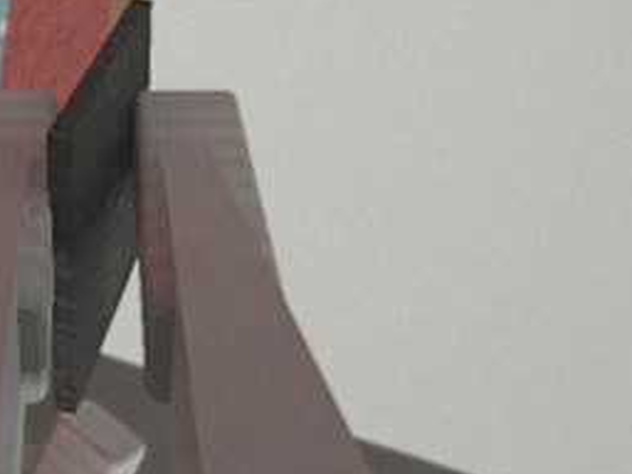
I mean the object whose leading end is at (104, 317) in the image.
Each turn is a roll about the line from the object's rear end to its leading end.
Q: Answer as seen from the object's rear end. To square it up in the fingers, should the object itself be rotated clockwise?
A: no

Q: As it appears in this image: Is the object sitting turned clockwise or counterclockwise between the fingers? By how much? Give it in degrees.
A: clockwise, 18 degrees

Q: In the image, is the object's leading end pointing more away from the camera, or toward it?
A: away
